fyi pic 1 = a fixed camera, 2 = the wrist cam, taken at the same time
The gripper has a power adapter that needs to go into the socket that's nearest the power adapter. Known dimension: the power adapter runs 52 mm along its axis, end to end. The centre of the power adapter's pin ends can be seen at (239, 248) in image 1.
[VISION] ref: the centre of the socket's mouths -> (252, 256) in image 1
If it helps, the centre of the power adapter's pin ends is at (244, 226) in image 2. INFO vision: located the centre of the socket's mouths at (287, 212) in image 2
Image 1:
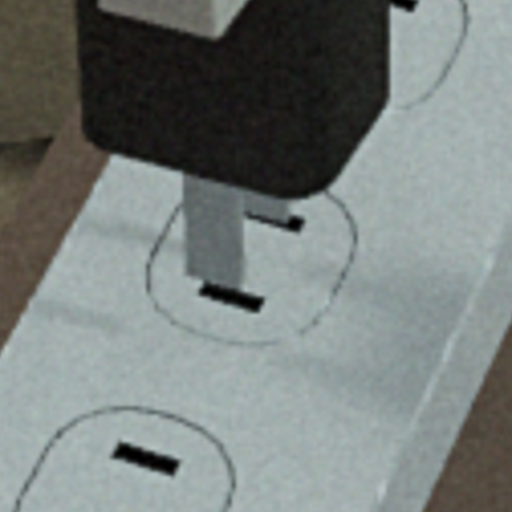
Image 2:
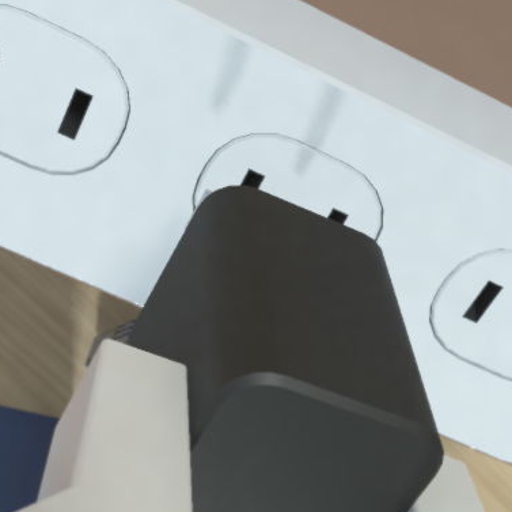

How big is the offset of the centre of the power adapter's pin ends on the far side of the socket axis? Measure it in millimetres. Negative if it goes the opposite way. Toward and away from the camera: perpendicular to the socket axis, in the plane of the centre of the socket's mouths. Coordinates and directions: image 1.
-5
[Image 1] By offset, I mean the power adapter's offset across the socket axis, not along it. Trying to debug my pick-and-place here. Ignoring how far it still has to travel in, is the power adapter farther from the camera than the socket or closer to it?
Closer
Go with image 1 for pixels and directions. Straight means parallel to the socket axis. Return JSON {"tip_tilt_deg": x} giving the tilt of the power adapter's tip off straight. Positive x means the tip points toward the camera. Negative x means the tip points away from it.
{"tip_tilt_deg": 10}
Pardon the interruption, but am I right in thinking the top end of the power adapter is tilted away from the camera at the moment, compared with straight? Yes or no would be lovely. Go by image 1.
Yes
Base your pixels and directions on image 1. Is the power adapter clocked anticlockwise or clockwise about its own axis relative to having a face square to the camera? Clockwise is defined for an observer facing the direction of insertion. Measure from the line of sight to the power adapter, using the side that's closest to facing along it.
Clockwise
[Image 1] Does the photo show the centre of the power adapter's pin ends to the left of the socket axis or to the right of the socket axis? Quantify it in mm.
Left, 1 mm
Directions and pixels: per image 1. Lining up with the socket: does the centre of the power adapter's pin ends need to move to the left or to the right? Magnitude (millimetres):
Right, 1 mm
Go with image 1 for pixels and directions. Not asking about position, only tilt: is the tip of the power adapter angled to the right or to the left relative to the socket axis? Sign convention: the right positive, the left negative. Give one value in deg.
1
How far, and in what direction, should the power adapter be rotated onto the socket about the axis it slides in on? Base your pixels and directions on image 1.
2 degrees counterclockwise
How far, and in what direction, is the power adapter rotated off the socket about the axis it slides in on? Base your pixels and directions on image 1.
2 degrees clockwise
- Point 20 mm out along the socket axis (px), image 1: (252, 128)
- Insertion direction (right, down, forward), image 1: [-0.08, 0.54, 0.84]
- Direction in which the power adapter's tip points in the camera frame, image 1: [-0.05, 0.67, 0.74]
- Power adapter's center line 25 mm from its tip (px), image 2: (259, 340)
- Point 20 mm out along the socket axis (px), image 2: (276, 295)
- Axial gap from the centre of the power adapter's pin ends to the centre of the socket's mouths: 7 mm
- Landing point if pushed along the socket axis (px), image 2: (249, 199)
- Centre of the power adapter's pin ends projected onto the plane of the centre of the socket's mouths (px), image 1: (239, 292)
